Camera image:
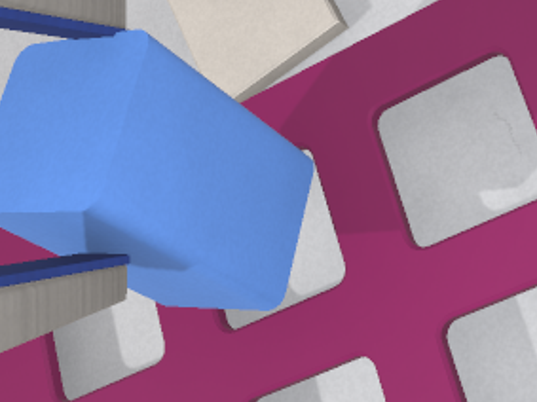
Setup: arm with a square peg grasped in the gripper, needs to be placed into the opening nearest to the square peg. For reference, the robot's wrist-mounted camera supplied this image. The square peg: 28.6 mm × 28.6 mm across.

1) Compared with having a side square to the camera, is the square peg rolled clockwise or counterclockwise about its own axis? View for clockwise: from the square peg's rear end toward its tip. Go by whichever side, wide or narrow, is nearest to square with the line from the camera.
Counterclockwise

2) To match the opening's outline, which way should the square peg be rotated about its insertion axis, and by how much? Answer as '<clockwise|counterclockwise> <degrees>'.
counterclockwise 24

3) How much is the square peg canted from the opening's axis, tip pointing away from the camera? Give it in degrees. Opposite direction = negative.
-8

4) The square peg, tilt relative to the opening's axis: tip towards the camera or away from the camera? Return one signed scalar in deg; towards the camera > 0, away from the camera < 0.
8

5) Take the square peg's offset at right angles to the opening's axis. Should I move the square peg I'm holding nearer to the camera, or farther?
I should move it farther.

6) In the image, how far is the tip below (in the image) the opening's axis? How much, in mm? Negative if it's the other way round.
0

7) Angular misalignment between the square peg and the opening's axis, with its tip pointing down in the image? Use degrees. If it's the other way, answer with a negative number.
12

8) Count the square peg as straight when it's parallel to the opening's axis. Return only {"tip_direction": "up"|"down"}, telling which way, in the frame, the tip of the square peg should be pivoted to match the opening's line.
{"tip_direction": "up"}

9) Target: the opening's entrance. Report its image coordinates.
[263, 237]

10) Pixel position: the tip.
[235, 231]

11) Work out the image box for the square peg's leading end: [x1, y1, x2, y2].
[154, 154, 317, 311]

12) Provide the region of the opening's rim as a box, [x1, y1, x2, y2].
[187, 140, 347, 334]

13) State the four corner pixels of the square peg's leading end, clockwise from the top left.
[194, 160], [317, 154], [281, 311], [154, 305]

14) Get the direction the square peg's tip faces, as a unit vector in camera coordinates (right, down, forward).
[0.50, 0.42, 0.76]

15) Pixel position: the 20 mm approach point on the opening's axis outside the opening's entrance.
[203, 221]

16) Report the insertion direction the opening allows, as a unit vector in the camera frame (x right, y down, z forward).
[0.44, 0.21, 0.87]

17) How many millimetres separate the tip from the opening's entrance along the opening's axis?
16 mm

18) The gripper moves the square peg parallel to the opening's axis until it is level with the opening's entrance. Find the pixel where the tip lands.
[281, 242]

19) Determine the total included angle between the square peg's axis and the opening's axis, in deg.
14
